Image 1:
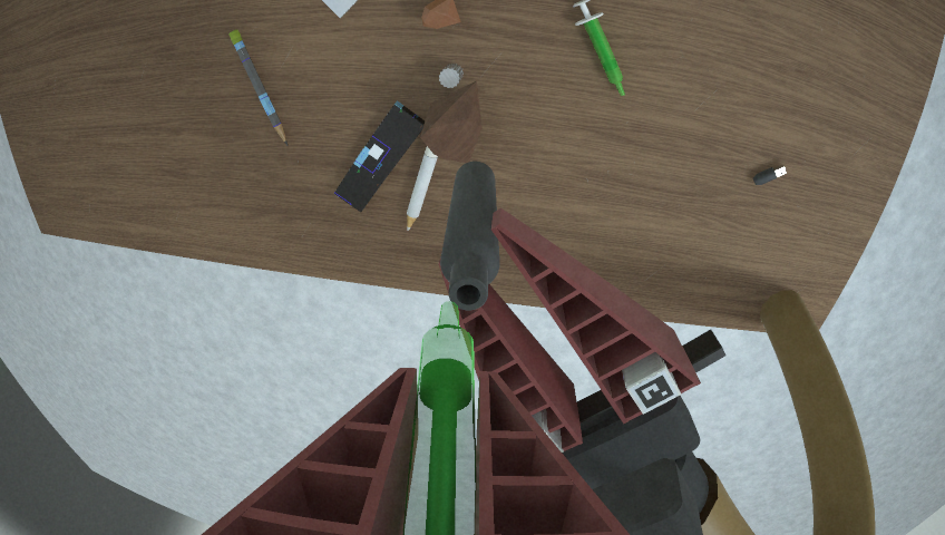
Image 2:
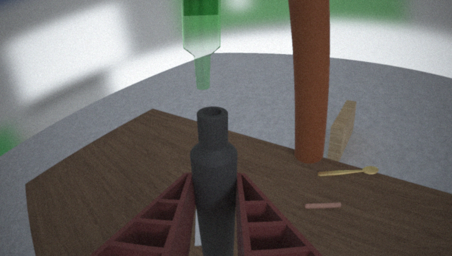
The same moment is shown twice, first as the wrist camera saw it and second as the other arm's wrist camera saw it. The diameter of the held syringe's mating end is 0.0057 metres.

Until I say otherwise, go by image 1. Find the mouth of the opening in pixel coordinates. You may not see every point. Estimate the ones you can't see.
(468,294)
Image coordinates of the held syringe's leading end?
(449,308)
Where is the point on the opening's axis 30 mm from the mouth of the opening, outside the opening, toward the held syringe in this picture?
(463,365)
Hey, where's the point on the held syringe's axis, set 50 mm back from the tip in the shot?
(442,466)
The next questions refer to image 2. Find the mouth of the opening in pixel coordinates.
(212,111)
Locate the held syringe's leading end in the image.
(203,87)
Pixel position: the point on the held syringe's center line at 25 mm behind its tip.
(201,17)
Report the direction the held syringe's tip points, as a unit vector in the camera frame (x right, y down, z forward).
[0.00, 0.86, 0.50]
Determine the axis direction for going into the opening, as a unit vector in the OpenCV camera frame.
[0.00, 0.89, 0.46]
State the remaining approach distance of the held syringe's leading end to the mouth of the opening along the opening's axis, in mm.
8.0 mm
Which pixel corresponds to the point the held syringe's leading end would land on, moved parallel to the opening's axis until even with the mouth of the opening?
(204,108)
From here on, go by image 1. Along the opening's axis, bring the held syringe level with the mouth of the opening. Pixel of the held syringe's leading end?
(451,292)
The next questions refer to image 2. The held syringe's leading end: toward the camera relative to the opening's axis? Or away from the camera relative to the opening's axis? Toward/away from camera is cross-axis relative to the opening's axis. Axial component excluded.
away
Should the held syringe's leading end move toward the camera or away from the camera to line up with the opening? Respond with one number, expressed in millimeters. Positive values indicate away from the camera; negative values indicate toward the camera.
-3.8
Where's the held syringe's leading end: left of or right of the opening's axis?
left
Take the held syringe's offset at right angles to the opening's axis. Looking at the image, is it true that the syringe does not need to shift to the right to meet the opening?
No
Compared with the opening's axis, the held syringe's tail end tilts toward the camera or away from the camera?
toward
